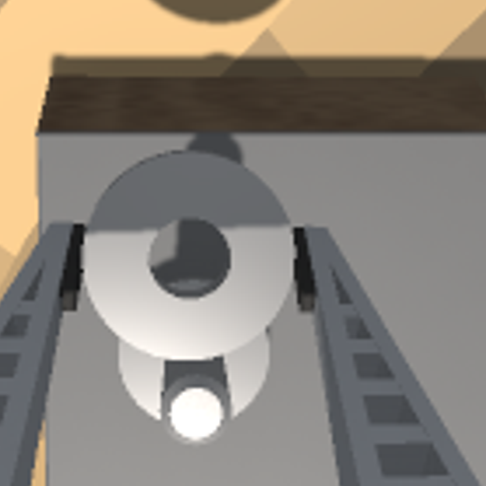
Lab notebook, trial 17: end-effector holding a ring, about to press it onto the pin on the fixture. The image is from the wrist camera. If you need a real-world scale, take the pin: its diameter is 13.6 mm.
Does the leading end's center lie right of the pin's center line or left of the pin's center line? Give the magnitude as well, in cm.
Left, 0.12 cm
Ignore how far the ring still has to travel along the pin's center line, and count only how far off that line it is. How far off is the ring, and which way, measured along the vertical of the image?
30.5 mm toward the top
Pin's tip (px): (196, 413)
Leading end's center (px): (188, 252)
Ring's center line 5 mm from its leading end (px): (190, 257)
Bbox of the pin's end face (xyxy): [170, 388, 221, 438]
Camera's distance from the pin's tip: 14.9 cm
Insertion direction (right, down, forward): [-0.06, -0.10, 0.99]
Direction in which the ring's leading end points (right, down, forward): [-0.11, -0.18, 0.98]
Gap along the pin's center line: 0.35 cm
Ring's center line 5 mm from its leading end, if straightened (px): (188, 255)
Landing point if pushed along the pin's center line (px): (188, 249)
